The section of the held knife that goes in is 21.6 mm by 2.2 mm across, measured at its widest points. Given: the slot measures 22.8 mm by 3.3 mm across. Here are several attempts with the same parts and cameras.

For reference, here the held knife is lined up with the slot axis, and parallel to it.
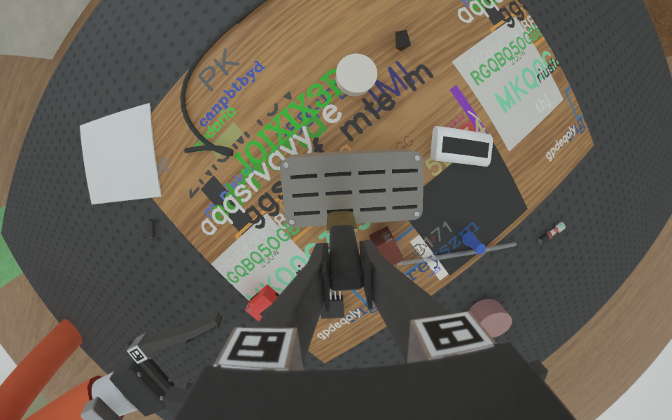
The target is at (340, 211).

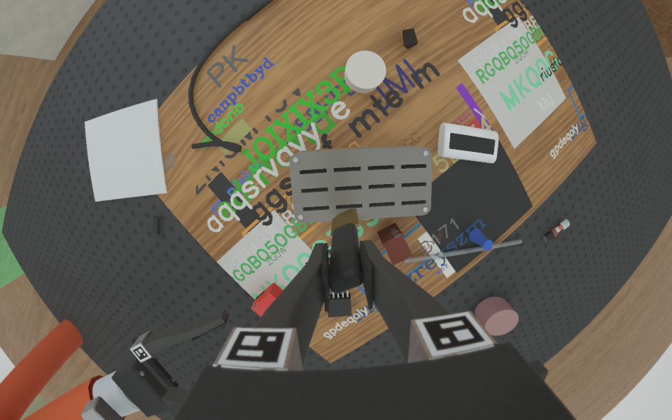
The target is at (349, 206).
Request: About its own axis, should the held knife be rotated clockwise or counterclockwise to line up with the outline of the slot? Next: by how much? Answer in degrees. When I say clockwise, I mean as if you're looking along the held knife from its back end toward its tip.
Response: 23° clockwise

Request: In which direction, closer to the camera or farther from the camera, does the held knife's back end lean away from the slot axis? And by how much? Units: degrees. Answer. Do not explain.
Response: 0°
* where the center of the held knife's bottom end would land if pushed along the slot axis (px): (344, 211)

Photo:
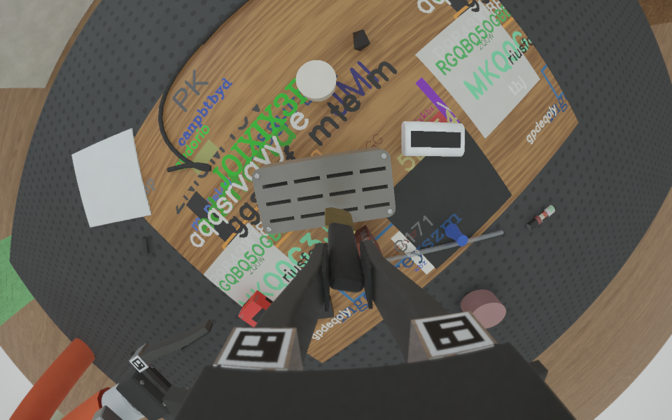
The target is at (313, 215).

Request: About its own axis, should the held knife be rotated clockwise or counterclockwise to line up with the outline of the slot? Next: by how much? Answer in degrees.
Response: 21° counterclockwise

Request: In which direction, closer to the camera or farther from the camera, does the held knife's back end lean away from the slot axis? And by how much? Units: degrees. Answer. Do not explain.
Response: 1° farther
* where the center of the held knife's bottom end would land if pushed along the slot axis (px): (337, 206)

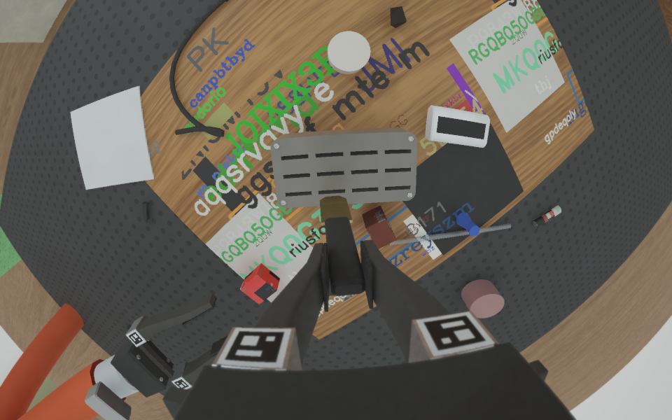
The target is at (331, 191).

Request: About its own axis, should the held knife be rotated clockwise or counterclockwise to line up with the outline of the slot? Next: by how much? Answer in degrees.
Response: 0°

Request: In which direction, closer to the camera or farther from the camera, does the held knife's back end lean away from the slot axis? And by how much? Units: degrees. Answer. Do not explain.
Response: 3° farther
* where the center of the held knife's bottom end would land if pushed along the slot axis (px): (332, 194)
